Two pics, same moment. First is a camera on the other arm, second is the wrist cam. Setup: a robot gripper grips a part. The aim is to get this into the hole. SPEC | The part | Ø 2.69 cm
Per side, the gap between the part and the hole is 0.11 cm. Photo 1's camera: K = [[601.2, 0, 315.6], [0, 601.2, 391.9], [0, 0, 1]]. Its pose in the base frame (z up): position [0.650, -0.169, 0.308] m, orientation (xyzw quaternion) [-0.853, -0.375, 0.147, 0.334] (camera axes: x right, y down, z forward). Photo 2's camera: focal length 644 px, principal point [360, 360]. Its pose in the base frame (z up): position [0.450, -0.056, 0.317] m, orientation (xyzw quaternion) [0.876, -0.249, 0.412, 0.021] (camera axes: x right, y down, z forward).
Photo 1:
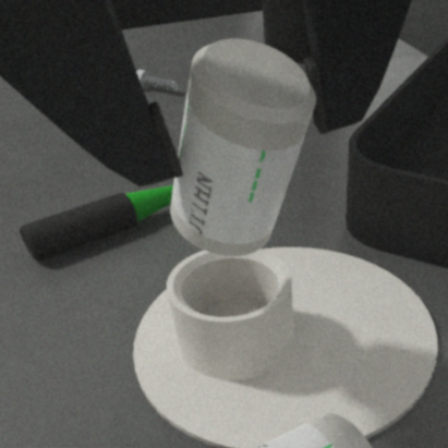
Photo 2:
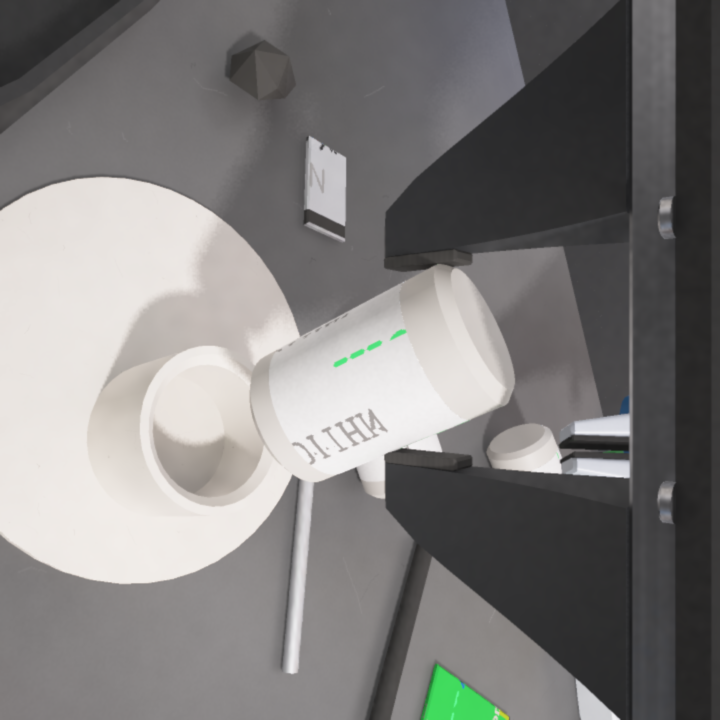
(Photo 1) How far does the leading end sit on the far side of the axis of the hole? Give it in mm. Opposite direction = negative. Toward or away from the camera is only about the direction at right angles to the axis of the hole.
-2.2
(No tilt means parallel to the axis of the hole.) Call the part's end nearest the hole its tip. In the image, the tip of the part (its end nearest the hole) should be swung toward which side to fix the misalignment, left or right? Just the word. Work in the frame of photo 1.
right
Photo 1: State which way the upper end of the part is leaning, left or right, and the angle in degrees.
Right, 15.7 degrees
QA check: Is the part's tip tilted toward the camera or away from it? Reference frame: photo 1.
The tip is tilted 13.7° away from the camera.
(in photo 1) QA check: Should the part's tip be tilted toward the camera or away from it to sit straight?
The tip should be tilted 13.7° toward the camera.
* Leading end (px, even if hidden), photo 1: [221, 223]
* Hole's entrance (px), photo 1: [229, 280]
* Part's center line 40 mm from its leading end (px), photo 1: [254, 86]
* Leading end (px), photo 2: [288, 420]
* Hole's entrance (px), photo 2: [218, 428]
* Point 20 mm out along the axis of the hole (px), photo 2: [278, 419]
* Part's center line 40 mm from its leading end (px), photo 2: [467, 335]
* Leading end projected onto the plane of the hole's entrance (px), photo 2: [226, 430]
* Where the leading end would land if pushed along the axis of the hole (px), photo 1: [229, 285]
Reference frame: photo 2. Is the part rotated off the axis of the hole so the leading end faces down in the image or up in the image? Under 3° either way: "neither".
Down
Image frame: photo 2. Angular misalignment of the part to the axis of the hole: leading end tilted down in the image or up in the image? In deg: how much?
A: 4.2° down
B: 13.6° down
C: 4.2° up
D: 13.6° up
B
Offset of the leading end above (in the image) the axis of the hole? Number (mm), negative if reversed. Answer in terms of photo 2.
-0.6
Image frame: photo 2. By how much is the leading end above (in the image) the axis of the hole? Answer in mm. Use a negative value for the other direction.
-0.6
